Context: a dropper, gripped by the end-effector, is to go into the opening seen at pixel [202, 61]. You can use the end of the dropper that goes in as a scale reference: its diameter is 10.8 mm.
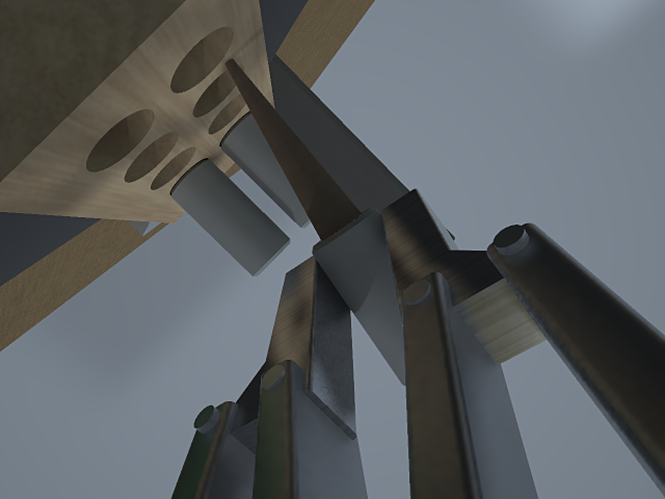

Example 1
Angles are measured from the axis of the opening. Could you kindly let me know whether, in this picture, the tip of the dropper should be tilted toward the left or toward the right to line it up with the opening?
The tip should be tilted toward the left.

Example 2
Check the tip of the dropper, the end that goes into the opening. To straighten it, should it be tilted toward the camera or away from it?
Toward the camera

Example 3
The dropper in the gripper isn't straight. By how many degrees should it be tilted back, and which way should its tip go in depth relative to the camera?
2°, tip toward the camera

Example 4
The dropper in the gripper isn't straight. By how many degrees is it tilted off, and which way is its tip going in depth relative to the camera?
2°, tip away from the camera

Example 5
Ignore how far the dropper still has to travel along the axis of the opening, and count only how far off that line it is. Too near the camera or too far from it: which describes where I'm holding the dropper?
Too far from it.

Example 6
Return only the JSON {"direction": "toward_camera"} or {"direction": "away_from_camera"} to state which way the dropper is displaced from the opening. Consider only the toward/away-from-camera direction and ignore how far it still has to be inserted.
{"direction": "away_from_camera"}

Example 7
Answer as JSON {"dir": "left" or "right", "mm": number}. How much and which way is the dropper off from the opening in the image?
{"dir": "right", "mm": 3.7}

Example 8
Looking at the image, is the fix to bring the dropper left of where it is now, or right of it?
The fix is to bring it left.

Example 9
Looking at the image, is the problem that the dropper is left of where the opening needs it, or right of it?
It's right of it.
